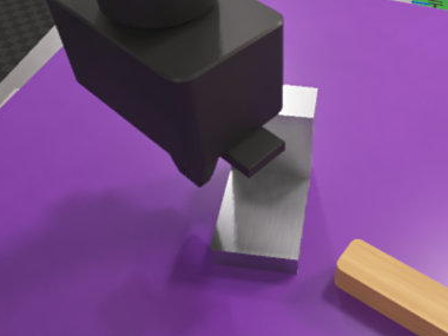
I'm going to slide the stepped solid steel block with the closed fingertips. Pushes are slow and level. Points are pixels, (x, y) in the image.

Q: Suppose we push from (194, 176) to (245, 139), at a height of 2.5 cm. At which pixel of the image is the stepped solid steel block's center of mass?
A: (269, 168)

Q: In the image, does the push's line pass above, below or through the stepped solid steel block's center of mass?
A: Above it

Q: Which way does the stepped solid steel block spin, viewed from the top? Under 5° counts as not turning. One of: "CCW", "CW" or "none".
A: CW
